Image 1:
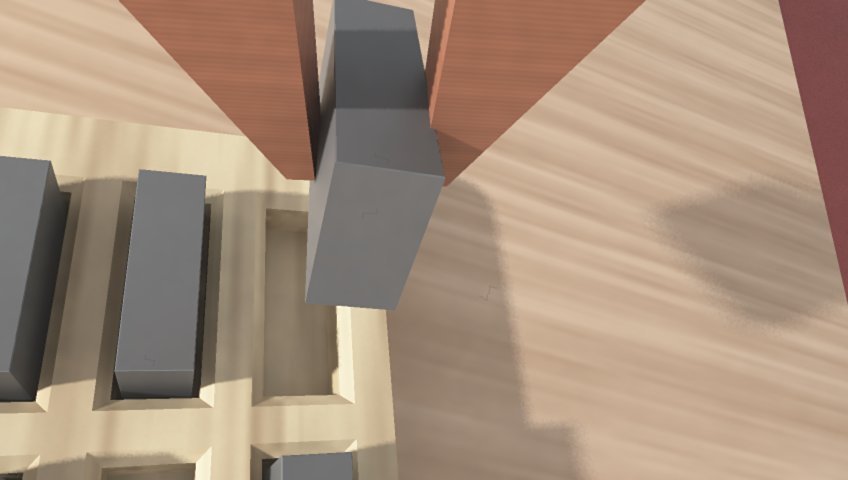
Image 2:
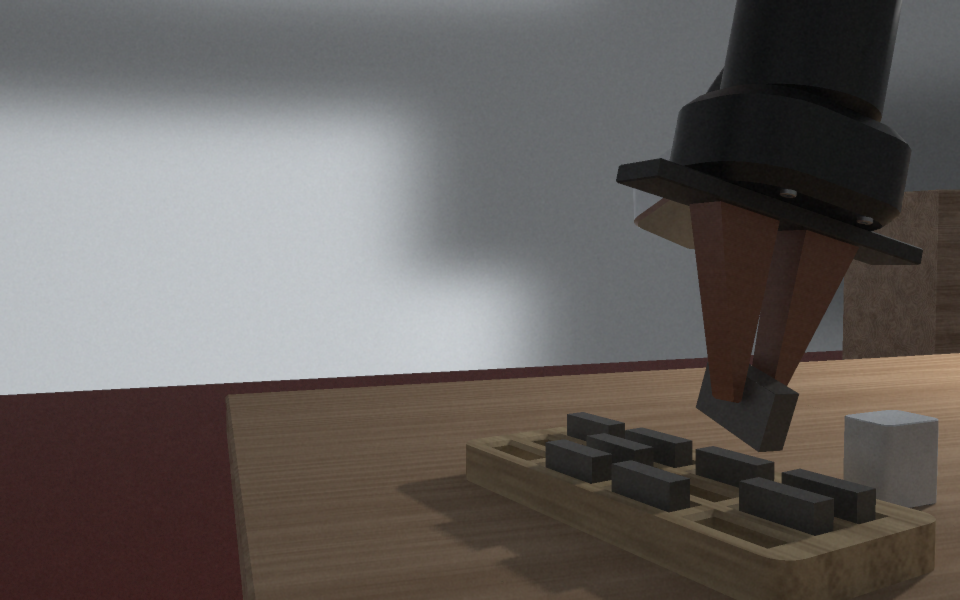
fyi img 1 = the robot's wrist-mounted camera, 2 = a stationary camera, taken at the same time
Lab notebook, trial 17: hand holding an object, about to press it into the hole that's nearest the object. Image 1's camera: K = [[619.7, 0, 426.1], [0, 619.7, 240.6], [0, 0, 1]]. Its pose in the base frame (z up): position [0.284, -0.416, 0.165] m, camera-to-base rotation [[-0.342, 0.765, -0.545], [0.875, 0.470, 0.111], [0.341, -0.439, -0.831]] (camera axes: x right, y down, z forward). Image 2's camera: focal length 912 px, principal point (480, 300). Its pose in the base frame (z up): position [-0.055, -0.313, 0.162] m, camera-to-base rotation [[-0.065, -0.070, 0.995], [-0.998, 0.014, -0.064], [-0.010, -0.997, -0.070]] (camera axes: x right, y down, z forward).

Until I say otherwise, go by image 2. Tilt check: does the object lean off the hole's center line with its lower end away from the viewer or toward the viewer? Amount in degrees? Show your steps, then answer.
If it were straight, the object would be seen about 78° from end-on
It's seen about 69° from end-on
Its top leans 78 - 69 = 9° toward the viewer, so its lower end points away from the viewer
Final answer: 9 degrees away
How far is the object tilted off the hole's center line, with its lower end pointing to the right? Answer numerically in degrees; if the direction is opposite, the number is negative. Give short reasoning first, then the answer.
Lower end at (737, 428)
20 mm back along its center line: (752, 373)
If it were straight, that would be at (737, 369)
The difference has a component of 14.8 px to the right
At about 3.15 px/mm, that's 14.8 / 3.15 = 4.7 mm
Its top leans asin(4.7 / 20) = 14° that way, so its lower end points to the left
Final answer: -14
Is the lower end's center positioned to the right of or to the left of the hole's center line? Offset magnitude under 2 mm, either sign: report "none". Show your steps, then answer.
Lower end at (737, 428), hole at (739, 527)
Gap along the axis ≈ 33.4 mm
Pushed straight in, it lands at (736, 526)
Its miss has a component of 3.0 px to the left
Scale that way ≈ 3.1 px/mm
Offset = 3.0 / 3.1 = 1.0 mm
Final answer: none
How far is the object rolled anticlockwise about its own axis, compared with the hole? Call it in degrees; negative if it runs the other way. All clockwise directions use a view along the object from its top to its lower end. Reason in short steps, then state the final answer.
Across its lower end, its midline runs from (706, 407) to (770, 451)
Matched to the hole, that would run from (703, 407) to (773, 451)
So it's rolled about 5° clockwise
Final answer: -5
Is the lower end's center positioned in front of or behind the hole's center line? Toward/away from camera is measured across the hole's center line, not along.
Behind
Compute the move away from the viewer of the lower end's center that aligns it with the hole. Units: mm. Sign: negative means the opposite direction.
-1.0
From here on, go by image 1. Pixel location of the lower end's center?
(348, 207)
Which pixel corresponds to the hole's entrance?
(303, 292)
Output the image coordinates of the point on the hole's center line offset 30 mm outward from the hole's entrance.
(342, 210)
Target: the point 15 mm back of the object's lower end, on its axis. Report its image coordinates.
(371, 112)
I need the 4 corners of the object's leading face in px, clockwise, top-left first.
(311, 126), (379, 136), (394, 311), (304, 304)
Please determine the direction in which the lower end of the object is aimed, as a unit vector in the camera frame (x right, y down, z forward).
[-0.26, 0.68, 0.69]
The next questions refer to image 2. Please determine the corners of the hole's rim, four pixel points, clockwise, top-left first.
(688, 517), (714, 511), (794, 538), (767, 545)
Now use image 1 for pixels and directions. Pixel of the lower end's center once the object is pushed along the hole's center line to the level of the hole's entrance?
(302, 300)
